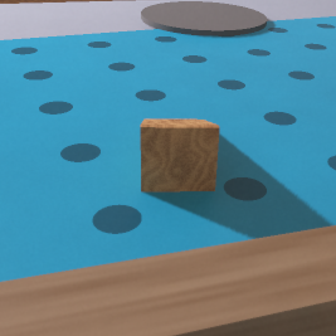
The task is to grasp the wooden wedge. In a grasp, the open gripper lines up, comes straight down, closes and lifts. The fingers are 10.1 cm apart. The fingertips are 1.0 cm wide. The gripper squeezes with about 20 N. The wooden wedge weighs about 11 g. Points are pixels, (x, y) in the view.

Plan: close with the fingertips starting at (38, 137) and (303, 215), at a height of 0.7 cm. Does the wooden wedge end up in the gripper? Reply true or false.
false
